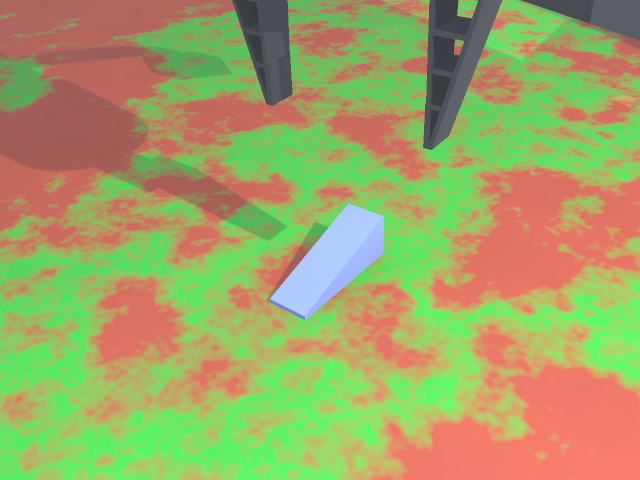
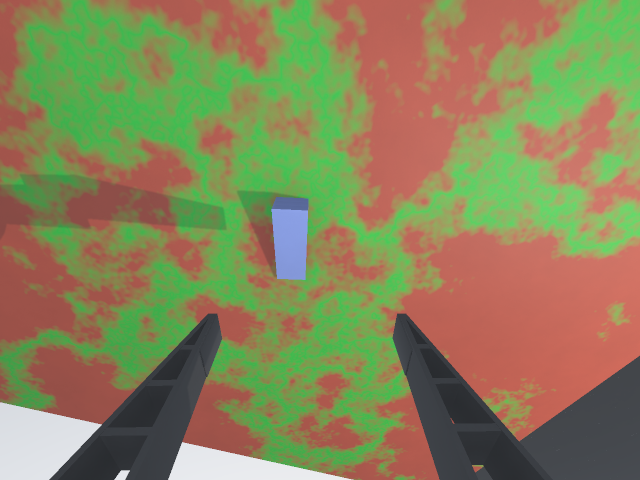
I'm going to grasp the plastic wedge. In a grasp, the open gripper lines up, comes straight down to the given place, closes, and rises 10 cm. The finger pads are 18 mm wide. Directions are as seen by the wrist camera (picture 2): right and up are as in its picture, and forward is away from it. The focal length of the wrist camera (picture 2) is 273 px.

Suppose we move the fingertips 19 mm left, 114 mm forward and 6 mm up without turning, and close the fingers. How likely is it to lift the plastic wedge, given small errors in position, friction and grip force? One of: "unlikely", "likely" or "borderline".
borderline

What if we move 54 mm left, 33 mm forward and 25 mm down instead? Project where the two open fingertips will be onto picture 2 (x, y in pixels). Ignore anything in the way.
(154, 348) and (298, 348)

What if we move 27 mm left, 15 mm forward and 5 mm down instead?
(182, 327) and (341, 327)

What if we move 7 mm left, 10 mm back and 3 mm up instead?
(197, 326) and (386, 325)

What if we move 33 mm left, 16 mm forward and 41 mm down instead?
(173, 388) and (331, 386)
